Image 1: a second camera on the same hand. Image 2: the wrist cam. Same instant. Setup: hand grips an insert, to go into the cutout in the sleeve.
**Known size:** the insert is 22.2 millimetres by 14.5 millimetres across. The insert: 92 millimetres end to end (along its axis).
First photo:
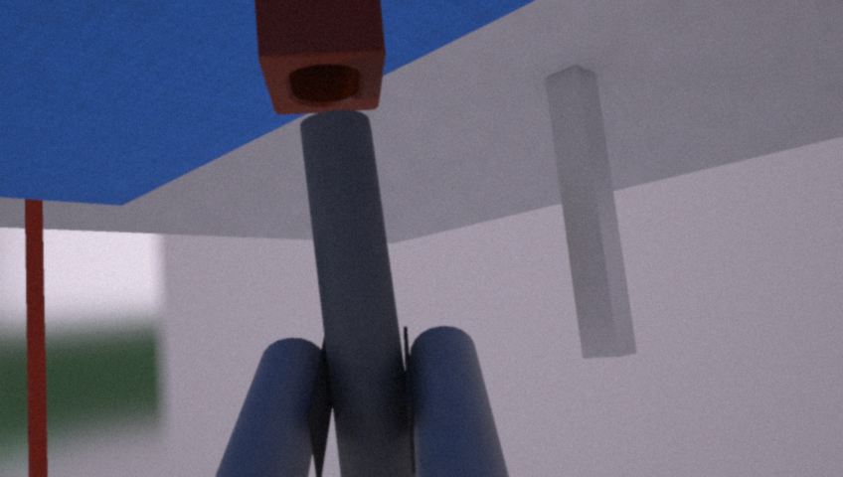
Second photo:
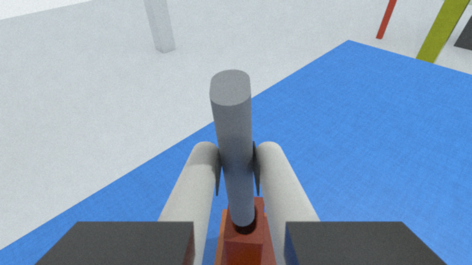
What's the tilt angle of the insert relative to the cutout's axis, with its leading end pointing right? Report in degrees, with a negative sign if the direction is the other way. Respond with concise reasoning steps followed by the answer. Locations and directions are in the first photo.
Leading end at (337,130)
50 mm back along its center line: (367,366)
If it were straight, that would be at (357,367)
The difference has a component of 9.7 px right
At about 5.0 px/mm, that's 9.7 / 5.0 = 1.9 mm
Its tail end leans asin(1.9 / 50) = 2° that way, so its leading end points left
Answer: -2
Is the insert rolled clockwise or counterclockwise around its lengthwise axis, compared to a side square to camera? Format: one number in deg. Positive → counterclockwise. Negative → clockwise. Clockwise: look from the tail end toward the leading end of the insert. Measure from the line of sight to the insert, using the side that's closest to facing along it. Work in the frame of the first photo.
+4
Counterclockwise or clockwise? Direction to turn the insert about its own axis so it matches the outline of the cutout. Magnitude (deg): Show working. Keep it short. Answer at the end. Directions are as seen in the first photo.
Across its leading end, its midline runs from (303,135) to (370,125)
Matched to the cutout, that would run from (303,133) to (370,127)
So it's rolled about 6° counterclockwise
Answer: Clockwise, 6 deg
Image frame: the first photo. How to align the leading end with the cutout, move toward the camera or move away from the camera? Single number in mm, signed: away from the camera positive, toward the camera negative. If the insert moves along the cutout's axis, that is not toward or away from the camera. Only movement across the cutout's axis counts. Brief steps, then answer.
The first photo: leading end at (337,130), cutout at (325,87)
The second photo: leading end at (242,208), cutout at (245,217)
Let g be the gap along the axis, d the offset away from the first photo's camera, and s the offset to the right in the first photo
s ≈ 1.7 mm
In the first photo it looks 9.1 mm out along the axis: 0.93 g + 0.37 d = 9.1
In the second photo it looks 4.9 mm out along the axis: 0.47 g + 0.88 d + 0.06 s = 4.9
Solving: g = 9.7 mm, d = 0.3 mm
Answer: -0.3
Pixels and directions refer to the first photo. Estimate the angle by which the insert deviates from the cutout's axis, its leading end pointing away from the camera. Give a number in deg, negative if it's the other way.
+3
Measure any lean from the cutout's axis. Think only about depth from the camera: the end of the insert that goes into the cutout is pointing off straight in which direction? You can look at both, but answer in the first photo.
Away from the camera
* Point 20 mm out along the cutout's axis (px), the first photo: (333,177)
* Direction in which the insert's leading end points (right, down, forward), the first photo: [-0.14, -0.97, 0.19]
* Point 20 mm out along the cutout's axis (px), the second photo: (245,200)
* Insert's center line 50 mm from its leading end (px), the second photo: (237,158)
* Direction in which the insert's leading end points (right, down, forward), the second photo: [0.07, 0.70, 0.71]
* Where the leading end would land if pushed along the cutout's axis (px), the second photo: (242,216)
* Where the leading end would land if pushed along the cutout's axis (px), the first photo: (333,87)
